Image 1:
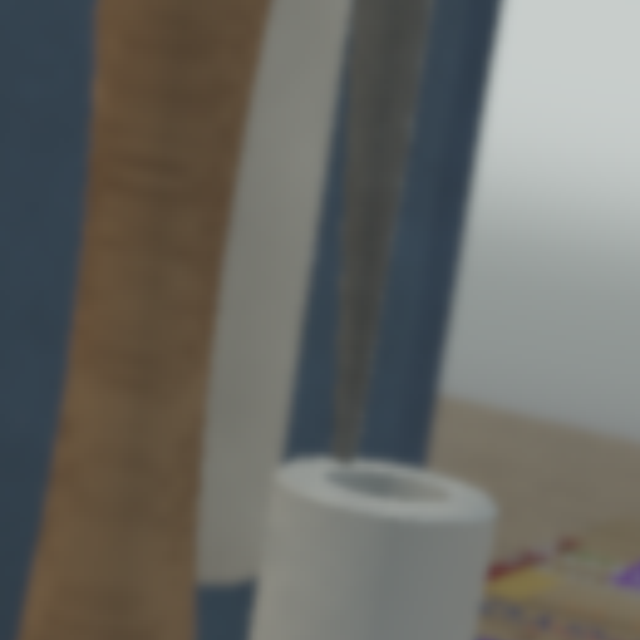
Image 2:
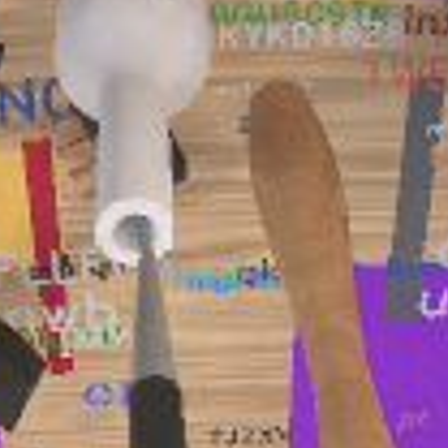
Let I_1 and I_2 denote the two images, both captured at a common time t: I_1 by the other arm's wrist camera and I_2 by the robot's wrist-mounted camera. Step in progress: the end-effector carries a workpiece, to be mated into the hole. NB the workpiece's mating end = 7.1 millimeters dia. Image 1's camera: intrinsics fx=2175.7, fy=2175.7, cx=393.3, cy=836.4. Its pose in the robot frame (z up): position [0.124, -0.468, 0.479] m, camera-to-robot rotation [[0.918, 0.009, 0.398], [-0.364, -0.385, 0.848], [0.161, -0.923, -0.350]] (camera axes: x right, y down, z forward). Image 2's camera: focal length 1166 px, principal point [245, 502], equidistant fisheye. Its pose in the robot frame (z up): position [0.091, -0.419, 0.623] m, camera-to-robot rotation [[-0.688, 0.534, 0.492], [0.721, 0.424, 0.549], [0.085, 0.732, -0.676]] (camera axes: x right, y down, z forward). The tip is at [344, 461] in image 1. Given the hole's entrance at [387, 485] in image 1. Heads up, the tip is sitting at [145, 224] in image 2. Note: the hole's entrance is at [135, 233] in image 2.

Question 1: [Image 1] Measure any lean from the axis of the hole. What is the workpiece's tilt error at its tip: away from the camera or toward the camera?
The tip is off by 5° away from the camera.
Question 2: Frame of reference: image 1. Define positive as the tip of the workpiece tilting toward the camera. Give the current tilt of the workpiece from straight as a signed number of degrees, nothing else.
-5
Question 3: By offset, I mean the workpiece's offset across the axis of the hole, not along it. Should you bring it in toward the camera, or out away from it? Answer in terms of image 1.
Out away from it
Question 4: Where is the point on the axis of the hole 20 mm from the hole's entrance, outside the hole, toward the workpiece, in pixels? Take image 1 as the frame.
[440, 158]
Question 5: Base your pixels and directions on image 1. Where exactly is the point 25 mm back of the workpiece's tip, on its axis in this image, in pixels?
[389, 36]
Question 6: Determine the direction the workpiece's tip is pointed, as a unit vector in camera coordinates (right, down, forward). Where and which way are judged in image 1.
[-0.11, 0.90, 0.43]
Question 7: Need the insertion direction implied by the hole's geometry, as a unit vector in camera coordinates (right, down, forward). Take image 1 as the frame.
[-0.16, 0.92, 0.35]
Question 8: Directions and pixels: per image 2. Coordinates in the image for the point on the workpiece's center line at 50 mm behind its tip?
[154, 394]
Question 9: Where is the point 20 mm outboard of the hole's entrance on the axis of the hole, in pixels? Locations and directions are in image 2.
[136, 301]
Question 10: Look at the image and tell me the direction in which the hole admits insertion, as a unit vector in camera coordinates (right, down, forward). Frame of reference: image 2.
[-0.08, -0.73, 0.68]
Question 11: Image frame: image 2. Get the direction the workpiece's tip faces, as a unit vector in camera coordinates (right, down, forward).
[-0.09, -0.66, 0.74]
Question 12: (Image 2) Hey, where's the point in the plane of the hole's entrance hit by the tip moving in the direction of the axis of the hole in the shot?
[145, 220]
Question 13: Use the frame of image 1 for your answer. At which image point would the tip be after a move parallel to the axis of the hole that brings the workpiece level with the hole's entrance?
[340, 483]
